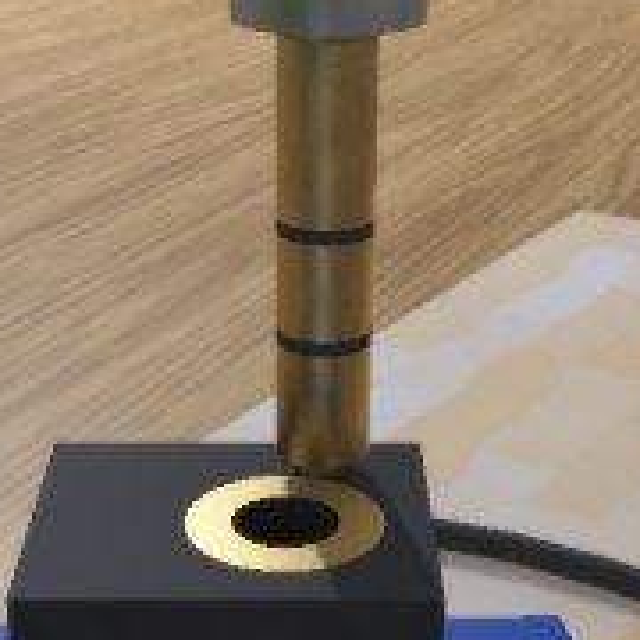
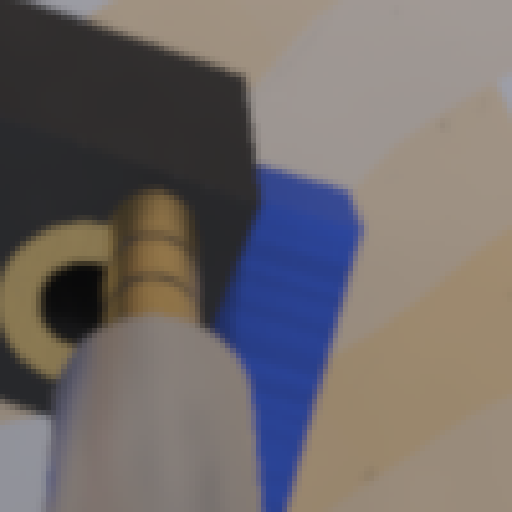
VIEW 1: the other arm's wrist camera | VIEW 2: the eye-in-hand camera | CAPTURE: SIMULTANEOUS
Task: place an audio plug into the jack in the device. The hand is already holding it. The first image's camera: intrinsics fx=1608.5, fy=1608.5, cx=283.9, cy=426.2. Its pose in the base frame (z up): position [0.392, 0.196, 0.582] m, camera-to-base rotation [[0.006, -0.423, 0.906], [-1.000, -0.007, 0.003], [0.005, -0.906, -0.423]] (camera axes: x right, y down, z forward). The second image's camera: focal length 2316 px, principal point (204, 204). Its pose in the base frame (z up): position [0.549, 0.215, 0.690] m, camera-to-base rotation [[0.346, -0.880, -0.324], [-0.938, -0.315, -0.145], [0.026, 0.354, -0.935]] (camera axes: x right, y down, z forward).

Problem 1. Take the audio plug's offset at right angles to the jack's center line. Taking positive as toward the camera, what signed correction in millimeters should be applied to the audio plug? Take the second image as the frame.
-6.5 mm
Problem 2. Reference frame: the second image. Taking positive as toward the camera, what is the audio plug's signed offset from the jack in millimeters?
+6.5 mm
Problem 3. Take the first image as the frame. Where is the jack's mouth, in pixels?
(285, 521)
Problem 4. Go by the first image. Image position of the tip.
(322, 460)
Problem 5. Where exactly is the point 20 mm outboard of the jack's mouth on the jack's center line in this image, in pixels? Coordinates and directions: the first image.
(285, 224)
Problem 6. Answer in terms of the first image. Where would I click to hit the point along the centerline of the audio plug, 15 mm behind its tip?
(325, 252)
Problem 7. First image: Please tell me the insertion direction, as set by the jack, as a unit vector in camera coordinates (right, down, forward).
[0.00, 0.91, 0.42]
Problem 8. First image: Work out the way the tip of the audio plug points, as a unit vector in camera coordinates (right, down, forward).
[0.00, 0.91, 0.42]
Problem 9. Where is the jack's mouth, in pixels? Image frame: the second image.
(85, 304)
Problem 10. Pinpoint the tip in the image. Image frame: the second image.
(152, 227)
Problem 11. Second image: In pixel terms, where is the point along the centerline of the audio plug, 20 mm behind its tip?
(152, 339)
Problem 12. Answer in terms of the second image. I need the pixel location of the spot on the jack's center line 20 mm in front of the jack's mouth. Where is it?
(77, 423)
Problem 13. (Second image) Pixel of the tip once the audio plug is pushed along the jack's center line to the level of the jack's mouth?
(152, 224)
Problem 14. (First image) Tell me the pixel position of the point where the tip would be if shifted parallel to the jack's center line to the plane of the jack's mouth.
(322, 469)
